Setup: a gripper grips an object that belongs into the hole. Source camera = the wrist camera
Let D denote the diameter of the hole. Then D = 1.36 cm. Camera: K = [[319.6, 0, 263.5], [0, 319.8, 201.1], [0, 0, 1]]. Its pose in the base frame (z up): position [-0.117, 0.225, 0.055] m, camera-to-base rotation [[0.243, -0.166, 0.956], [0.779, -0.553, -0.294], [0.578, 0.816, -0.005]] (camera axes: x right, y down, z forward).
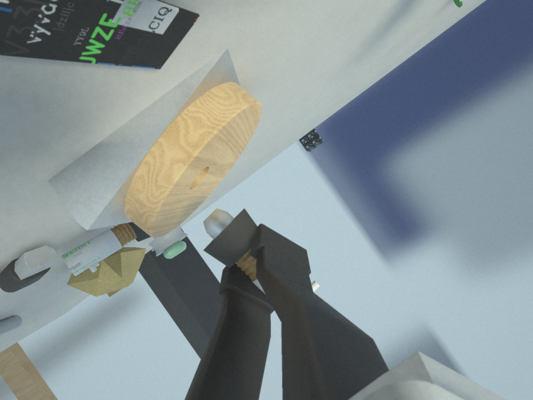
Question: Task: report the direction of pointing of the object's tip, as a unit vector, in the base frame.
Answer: [-0.10, -0.15, -0.98]

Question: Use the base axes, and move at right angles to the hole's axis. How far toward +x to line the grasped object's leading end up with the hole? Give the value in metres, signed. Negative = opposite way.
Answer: 0.006

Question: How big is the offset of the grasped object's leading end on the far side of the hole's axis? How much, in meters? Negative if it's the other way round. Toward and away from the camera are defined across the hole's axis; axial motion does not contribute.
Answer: -0.003

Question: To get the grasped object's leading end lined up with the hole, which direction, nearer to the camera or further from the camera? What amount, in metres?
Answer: 0.003 m further

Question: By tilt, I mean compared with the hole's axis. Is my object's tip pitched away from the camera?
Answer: No.

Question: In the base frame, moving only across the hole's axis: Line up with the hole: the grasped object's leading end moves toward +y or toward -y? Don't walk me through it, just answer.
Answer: +y

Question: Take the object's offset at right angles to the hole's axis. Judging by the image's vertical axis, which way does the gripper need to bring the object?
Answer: Up

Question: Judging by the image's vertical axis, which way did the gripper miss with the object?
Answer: Down

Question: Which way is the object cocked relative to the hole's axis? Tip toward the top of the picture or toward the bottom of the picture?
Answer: Up

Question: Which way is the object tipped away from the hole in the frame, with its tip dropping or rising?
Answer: rising

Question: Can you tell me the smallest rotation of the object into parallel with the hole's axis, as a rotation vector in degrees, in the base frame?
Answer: [-7, -2, 1]
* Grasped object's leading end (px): [210, 215]
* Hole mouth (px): [199, 178]
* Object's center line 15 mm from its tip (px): [233, 238]
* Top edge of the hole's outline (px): [208, 167]
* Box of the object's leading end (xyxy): [203, 208, 216, 222]
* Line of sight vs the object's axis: 87.4°
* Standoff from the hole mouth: 0.015 m
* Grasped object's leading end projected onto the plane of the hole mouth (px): [184, 194]
